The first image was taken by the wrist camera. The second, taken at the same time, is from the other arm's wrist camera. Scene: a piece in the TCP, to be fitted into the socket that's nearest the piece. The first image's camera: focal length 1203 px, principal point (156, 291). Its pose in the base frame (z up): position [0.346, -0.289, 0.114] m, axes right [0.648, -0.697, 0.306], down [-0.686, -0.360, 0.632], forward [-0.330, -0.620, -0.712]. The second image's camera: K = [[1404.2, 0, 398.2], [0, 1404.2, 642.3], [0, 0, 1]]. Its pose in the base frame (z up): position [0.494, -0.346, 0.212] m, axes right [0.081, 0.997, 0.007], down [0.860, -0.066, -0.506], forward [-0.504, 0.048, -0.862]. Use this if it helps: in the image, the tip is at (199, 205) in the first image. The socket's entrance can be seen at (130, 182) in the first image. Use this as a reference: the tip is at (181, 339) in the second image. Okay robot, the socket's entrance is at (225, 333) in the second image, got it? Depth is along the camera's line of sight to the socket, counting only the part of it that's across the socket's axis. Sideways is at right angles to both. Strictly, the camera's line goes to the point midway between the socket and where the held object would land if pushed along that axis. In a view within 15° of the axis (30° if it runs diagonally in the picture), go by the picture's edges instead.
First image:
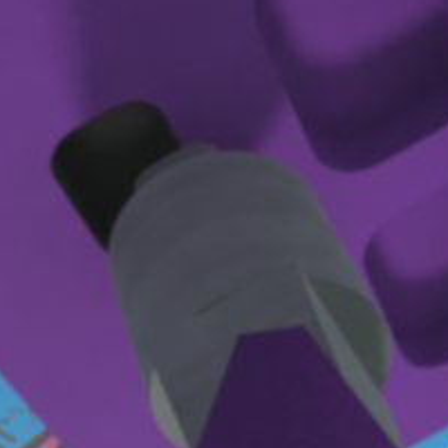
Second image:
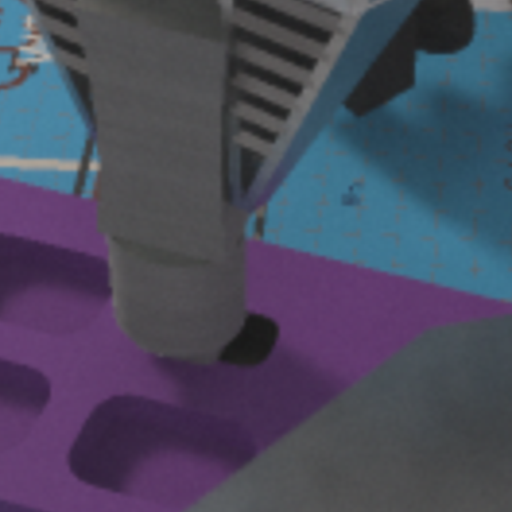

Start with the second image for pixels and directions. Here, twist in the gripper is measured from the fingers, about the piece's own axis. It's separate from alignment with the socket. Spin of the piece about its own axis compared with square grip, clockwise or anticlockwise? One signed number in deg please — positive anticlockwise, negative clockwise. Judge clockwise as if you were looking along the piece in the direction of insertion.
+18.4

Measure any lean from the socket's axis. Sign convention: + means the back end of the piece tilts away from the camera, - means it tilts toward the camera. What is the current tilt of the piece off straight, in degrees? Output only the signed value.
+1.5

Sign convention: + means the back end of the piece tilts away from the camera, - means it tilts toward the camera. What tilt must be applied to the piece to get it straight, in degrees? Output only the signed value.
-1.5

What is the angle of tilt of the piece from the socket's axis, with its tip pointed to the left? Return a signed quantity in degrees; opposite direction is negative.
+5.7

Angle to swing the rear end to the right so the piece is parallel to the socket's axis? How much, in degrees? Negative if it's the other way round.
-5.7

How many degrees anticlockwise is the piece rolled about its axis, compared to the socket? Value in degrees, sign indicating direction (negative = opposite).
+4.3

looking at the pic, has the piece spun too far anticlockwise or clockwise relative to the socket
anticlockwise

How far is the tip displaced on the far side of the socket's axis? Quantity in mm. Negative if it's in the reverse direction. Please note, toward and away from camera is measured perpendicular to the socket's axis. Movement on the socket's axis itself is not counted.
-1.3

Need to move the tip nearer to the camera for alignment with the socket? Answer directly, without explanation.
no

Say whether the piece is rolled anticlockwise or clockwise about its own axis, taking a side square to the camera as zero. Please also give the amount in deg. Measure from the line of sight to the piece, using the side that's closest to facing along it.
clockwise, 20.3°

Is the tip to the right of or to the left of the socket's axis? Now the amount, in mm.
left, 8.2 mm

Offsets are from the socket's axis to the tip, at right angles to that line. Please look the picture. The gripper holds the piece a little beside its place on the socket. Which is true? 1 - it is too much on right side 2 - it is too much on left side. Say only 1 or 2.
2
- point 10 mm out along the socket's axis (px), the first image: (159, 238)
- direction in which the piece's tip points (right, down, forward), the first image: [-0.21, -0.62, 0.75]
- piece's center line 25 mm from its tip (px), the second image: (177, 233)
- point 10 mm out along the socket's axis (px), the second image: (219, 295)
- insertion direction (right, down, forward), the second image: [-0.01, 0.51, 0.86]
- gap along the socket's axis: 1.4 mm
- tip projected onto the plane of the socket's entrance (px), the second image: (182, 344)
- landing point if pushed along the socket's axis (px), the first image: (195, 198)

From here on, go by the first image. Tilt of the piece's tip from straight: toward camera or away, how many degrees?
Away, 4.1°

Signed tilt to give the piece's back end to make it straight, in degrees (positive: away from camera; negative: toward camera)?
+4.1°
